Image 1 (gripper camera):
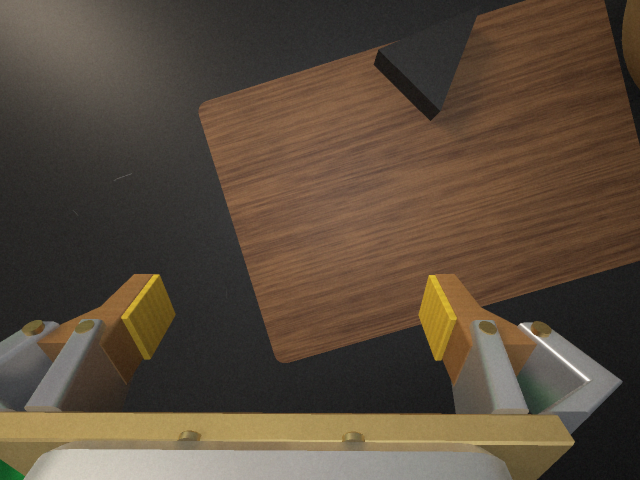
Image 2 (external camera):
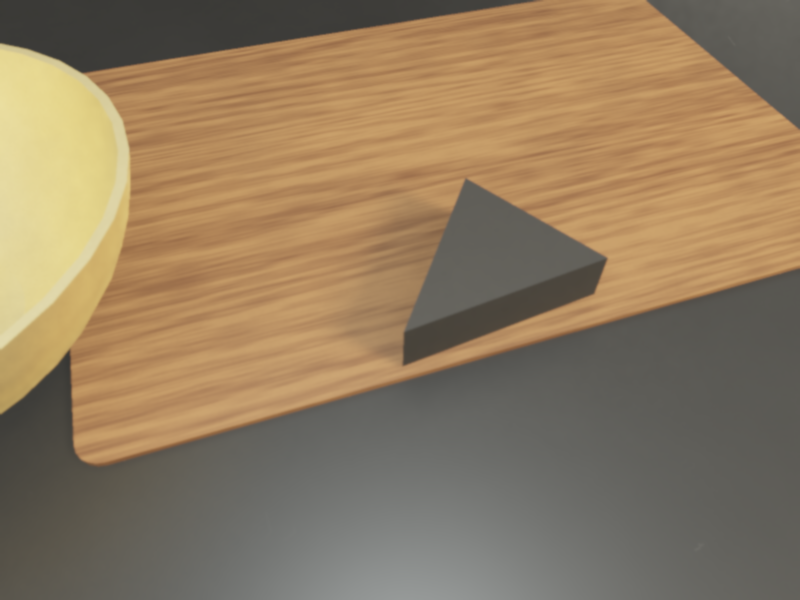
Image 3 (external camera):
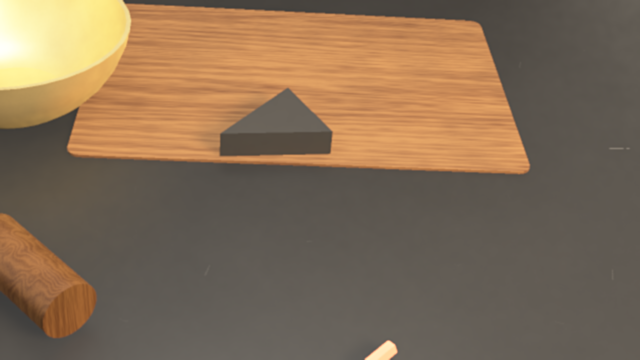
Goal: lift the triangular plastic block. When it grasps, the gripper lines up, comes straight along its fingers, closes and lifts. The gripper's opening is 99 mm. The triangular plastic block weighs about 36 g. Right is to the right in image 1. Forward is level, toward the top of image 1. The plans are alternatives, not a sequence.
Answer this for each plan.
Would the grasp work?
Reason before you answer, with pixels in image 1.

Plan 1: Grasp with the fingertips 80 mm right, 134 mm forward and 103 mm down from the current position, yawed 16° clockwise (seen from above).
Open fingertips: [353, 57] and [484, 95]
Their height above the table: 12 mm
Way in: clear.
The fingers overlap it by 15 mm from their tips.
Width at the pads: 55 mm
Once gripped, the pads press on it head-on.
Weight: about 36 g
Center of mass: [428, 63]
The pads can hold that.
Answer: Yes

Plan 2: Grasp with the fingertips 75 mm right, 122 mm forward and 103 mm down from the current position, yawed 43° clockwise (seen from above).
Open fingertips: [362, 47] and [460, 142]
Their height above the table: 11 mm
Way in: clear.
The fingers overlap it by 6 mm from their tips.
Width at the pads: 60 mm
Once gripped, the pads press on it head-on.
Weight: about 36 g
Center of mass: [428, 63]
The pads can hold that.
Answer: Yes
